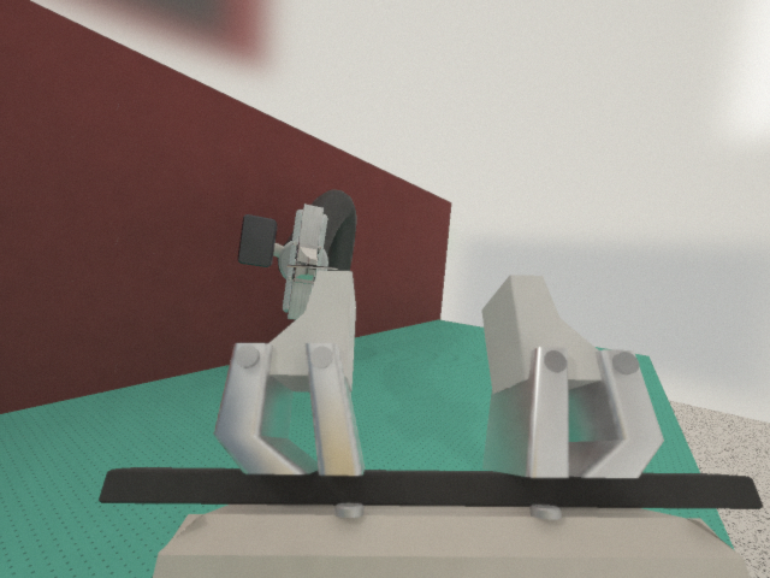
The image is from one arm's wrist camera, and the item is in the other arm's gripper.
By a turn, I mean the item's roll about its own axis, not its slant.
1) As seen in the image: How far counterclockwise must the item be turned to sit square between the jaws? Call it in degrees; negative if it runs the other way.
-6
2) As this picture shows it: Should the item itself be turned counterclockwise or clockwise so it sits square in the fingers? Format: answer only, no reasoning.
clockwise
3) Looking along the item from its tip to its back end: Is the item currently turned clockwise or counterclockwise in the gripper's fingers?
counterclockwise
